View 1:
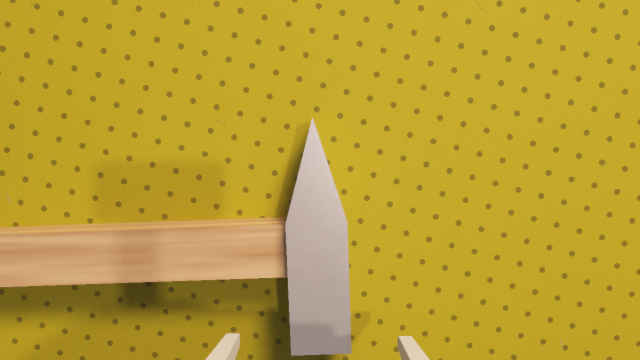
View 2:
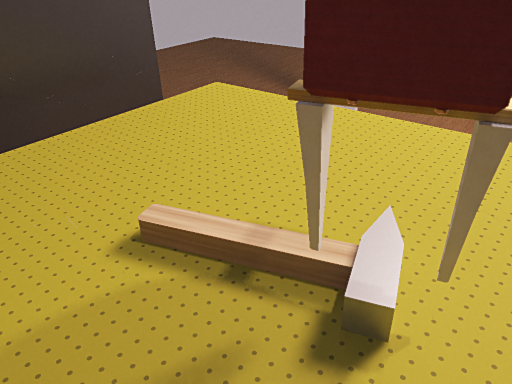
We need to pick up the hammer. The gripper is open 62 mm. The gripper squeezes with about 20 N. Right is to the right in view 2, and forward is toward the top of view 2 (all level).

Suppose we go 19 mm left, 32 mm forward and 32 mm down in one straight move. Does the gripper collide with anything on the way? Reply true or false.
true
